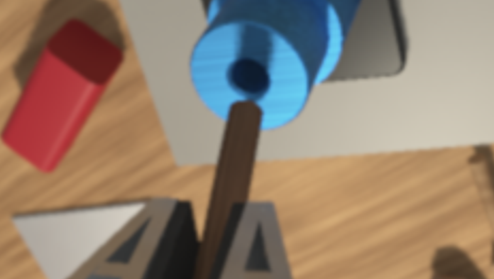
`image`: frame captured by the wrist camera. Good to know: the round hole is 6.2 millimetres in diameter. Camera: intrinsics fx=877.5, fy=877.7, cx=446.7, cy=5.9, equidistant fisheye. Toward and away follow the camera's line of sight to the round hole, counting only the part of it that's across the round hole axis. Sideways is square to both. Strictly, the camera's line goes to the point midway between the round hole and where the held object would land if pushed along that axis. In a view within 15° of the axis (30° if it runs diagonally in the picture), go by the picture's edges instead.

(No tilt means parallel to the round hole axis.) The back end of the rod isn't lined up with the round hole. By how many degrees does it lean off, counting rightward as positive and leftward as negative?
+12°
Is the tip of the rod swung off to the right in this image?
No.
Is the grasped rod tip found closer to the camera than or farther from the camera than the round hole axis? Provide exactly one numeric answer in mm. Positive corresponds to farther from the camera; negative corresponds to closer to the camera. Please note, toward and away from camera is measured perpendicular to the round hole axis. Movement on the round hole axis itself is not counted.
3.3
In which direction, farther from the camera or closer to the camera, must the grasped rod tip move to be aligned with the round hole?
Closer
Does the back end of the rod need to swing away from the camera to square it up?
No
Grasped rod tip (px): (246, 110)
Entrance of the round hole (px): (248, 78)
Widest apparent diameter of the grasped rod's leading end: 35 px
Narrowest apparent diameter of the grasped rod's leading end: 24 px
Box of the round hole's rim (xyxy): [229, 60, 267, 95]
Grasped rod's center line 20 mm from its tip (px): (226, 214)
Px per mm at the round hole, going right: 6.4
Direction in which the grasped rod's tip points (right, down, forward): [-0.01, -0.64, 0.77]
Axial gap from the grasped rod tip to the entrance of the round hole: 3.2 mm
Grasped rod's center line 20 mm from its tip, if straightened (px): (206, 188)
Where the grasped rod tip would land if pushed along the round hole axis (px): (252, 100)
